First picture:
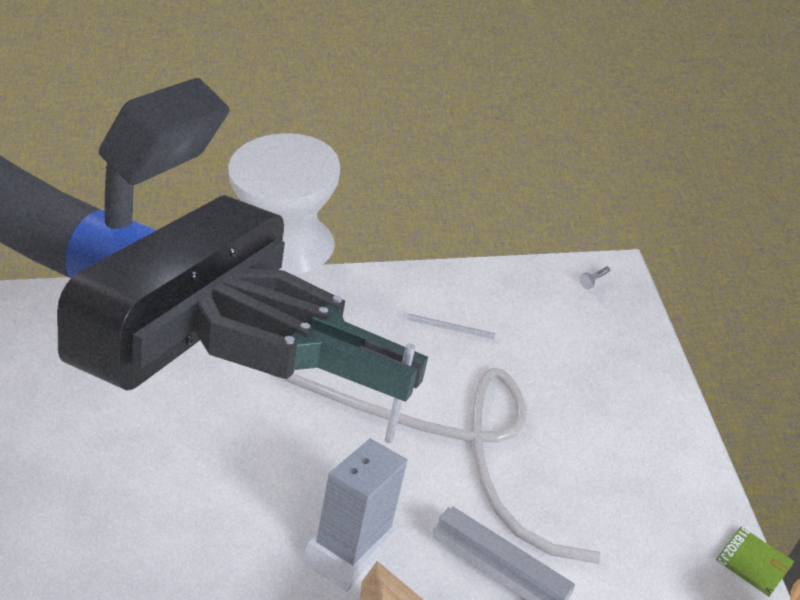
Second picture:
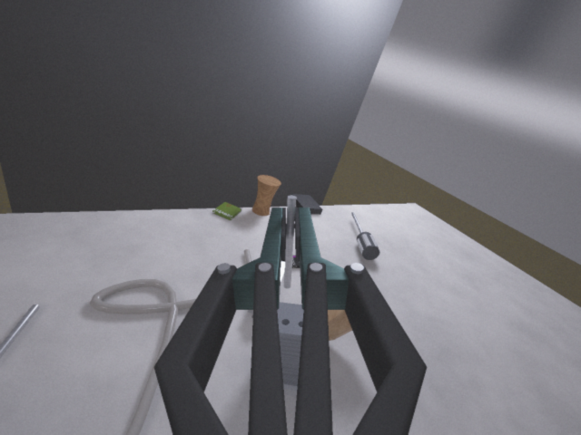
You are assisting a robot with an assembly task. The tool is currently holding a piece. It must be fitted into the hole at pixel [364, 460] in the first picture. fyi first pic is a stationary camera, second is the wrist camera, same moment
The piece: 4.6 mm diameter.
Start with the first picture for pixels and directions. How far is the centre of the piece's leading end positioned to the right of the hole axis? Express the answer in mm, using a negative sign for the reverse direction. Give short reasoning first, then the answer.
Tip at [388, 440], hole at [364, 460]
Gap along the axis ≈ 19.6 mm
Pushed straight in, it lands at [382, 469]
Its miss has a component of 18.8 px to the right
Scale that way ≈ 1.94 px/mm
Offset = 18.8 / 1.94 = 9.7 mm
Final answer: 9.7

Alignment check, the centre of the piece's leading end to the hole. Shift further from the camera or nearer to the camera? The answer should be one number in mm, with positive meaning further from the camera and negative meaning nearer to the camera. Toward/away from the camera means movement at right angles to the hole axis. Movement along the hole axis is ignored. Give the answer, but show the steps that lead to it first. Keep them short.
The first picture: tip at [388, 440], hole at [364, 460]
The second picture: tip at [287, 286], hole at [285, 322]
Let g be the gap along the axis, d the offset away from the first picture's camera, and s the offset to the right in the first picture
s ≈ 9.7 mm
In the first picture it looks 12.3 mm out along the axis: 0.75 g + 0.66 d - 0.01 s = 12.3
In the second picture it looks 0.6 mm across the axis (right is positive): -0.95 d - 0.3 s = 0.6
Solving: g = 19.8 mm, d = -3.7 mm
Final answer: 3.7

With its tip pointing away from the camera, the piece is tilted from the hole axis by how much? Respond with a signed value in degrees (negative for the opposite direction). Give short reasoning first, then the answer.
If it were straight, the piece would be seen about 51° from end-on
It's seen about 49° from end-on
Its tail end leans 51 - 49 = 2° nearer to the camera, so its tip points further from the camera
Final answer: 2
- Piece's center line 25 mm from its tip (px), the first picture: [397, 402]
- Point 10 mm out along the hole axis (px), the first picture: [367, 446]
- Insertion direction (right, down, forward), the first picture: [-0.18, 0.84, 0.51]
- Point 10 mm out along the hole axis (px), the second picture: [285, 310]
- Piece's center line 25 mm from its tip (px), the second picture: [288, 252]
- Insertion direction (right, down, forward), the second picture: [-0.02, 0.89, 0.45]
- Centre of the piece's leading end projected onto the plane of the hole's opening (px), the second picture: [286, 309]
